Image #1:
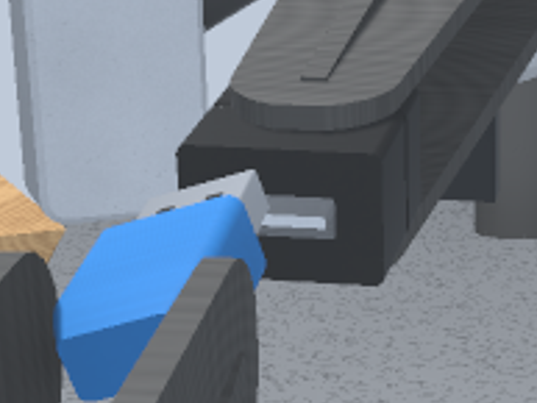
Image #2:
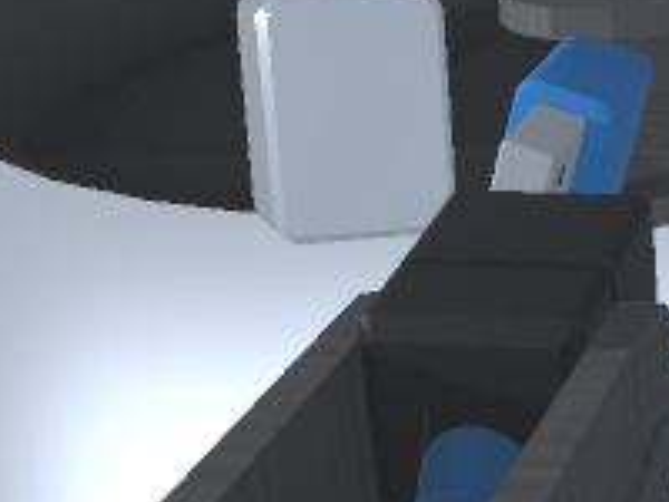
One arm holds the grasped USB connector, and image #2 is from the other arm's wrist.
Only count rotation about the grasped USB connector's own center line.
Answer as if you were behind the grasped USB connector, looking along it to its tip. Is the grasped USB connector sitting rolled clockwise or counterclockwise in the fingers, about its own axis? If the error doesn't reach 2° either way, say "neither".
counterclockwise
